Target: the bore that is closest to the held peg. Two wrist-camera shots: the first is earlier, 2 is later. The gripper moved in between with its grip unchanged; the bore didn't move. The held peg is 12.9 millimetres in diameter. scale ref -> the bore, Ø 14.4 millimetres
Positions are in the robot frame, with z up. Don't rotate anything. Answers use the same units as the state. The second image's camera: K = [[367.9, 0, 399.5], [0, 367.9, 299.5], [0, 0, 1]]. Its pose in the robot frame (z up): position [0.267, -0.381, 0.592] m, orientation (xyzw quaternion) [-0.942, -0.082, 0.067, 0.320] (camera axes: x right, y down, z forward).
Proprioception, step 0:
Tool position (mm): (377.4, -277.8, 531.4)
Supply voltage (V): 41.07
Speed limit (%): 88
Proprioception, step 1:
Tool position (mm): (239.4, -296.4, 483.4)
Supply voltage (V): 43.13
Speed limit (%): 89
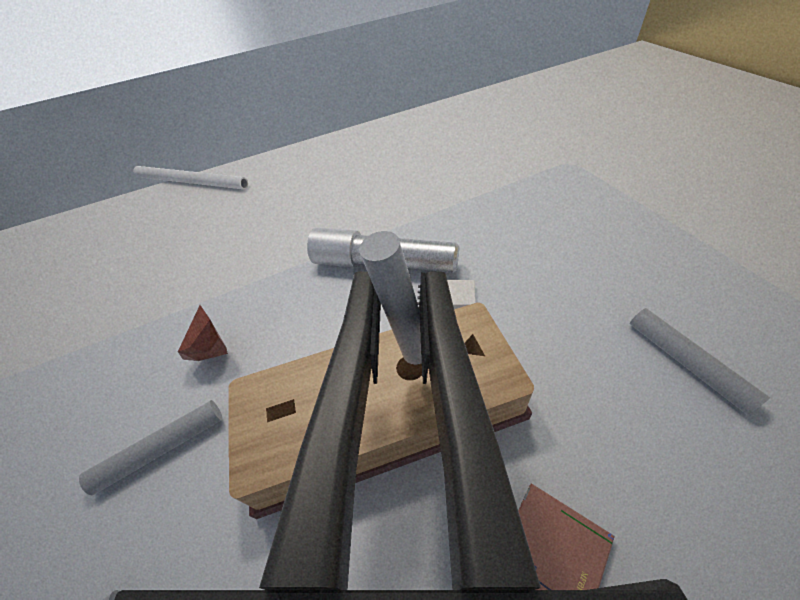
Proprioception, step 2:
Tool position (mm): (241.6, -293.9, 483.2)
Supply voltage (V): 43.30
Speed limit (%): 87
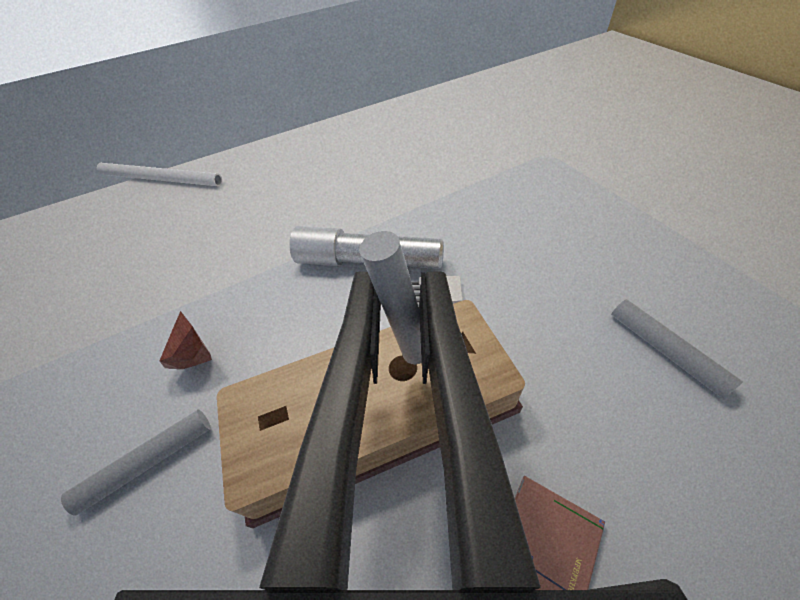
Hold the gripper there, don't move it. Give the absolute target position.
(241.6, -293.9, 483.2)

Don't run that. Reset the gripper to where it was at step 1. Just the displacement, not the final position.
(-2.2, -2.5, 0.2)
